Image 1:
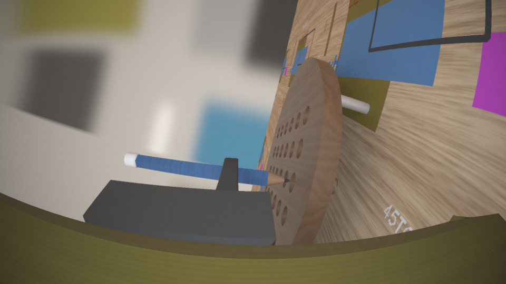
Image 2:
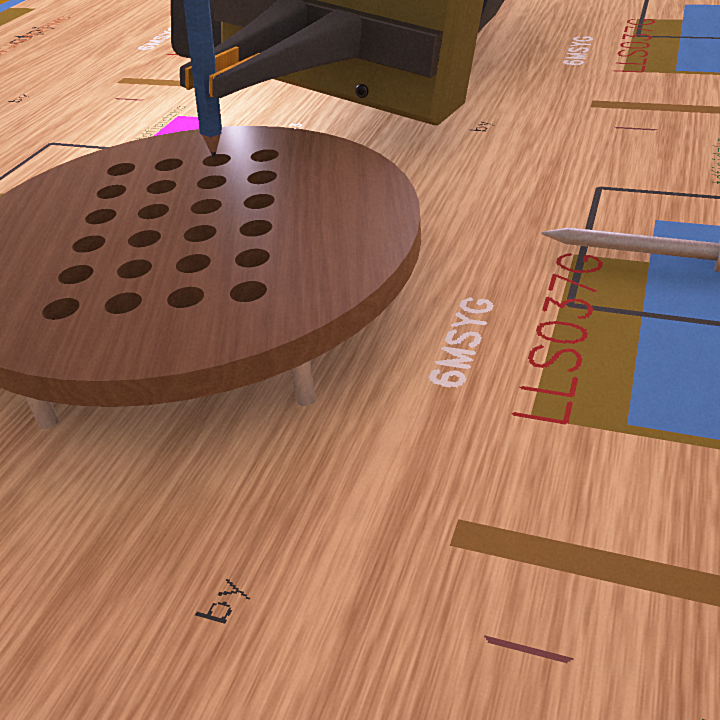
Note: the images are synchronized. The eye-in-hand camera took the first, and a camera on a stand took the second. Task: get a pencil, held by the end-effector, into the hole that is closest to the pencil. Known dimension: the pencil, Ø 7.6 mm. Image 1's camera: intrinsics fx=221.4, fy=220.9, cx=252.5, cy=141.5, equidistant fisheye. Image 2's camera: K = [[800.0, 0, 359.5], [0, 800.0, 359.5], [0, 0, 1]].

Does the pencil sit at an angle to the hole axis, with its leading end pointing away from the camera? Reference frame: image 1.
No

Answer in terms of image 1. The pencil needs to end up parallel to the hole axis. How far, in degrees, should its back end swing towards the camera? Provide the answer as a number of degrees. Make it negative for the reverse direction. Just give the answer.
+10

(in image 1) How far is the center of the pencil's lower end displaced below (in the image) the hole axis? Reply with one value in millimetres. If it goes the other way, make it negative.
-0.6

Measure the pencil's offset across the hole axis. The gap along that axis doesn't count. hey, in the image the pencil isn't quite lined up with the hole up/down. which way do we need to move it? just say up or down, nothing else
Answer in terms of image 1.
down

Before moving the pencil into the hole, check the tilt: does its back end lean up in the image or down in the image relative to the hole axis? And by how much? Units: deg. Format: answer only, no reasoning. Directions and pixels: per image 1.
Down, 6 degrees

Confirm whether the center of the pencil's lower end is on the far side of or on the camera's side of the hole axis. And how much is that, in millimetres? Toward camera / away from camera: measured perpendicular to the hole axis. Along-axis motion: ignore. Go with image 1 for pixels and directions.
Far side, 0.1 mm
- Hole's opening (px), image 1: (292, 182)
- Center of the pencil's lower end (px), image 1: (289, 180)
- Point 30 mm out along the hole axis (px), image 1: (225, 168)
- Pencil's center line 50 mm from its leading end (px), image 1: (183, 167)
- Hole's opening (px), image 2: (216, 160)
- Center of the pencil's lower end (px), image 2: (213, 156)
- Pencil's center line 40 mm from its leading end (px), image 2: (200, 35)
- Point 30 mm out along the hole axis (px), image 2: (196, 66)
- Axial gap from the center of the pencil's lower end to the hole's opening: 1.3 mm
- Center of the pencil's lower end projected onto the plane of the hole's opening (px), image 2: (214, 160)
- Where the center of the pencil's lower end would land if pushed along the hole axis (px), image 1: (292, 181)
